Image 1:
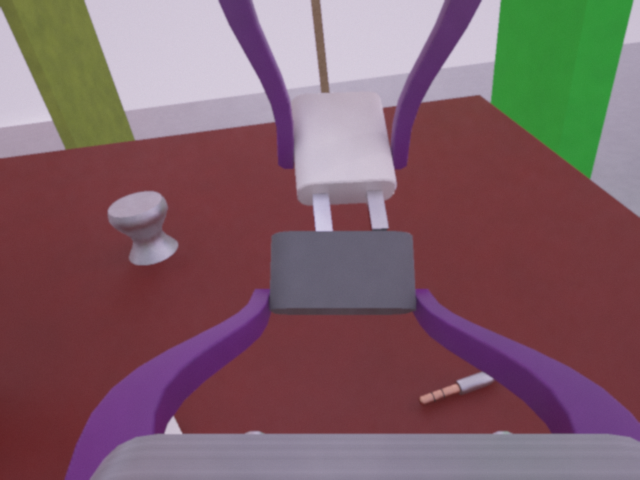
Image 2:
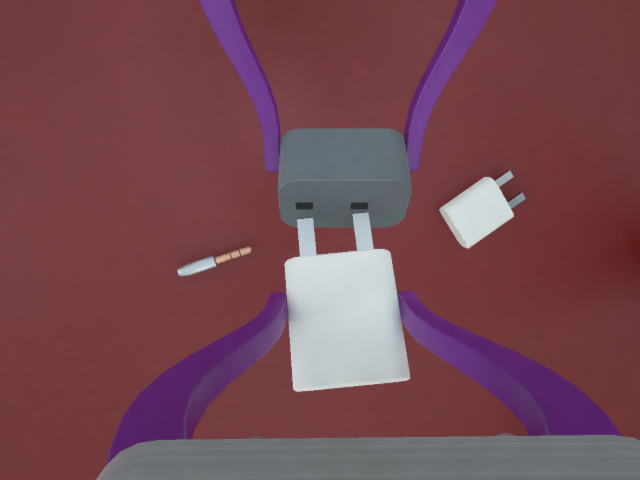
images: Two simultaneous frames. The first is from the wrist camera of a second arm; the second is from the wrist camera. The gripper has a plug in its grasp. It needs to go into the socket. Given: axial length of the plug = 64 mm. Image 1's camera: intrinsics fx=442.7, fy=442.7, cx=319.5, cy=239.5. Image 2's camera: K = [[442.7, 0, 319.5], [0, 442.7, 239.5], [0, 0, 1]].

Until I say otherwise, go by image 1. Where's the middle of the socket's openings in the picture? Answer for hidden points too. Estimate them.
(353, 241)
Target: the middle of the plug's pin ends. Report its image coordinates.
(352, 233)
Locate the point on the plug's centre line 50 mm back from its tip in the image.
(338, 131)
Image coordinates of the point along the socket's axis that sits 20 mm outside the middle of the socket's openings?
(352, 192)
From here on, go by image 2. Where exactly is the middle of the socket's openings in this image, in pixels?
(331, 205)
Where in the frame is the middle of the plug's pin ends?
(332, 216)
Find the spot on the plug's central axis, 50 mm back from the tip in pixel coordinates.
(347, 343)
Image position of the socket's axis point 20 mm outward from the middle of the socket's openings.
(333, 248)
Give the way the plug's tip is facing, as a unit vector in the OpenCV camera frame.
[-0.09, -0.93, 0.35]
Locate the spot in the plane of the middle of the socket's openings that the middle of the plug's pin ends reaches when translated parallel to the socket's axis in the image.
(332, 209)
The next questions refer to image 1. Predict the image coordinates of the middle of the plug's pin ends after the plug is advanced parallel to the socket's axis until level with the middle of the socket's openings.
(352, 242)
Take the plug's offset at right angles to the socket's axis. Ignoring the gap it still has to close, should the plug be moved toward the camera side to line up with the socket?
Yes
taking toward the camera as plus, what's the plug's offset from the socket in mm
-2.2 mm
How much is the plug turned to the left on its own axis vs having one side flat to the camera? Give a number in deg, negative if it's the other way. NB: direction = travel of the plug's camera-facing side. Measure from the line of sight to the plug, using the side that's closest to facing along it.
-9
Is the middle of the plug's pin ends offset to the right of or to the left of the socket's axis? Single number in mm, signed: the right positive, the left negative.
-0.4
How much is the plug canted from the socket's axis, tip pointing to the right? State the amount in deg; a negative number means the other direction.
+6
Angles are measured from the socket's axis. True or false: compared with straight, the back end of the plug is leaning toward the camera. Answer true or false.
false
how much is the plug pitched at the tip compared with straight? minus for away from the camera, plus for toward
+11°
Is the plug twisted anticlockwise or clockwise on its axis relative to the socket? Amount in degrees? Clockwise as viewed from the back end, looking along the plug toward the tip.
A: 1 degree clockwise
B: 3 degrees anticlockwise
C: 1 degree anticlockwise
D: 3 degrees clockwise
B
